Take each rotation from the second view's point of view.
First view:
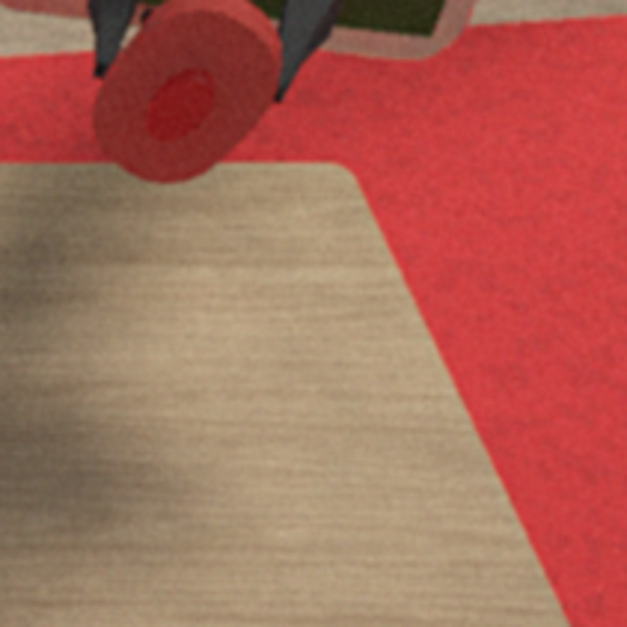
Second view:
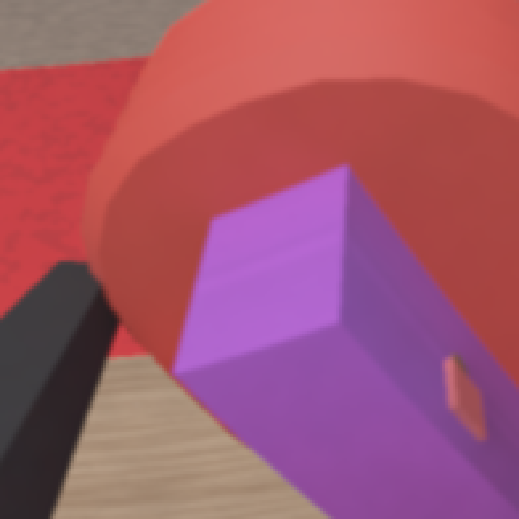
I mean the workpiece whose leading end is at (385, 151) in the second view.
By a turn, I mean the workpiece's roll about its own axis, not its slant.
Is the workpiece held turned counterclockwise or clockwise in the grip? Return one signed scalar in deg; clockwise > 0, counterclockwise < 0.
-28
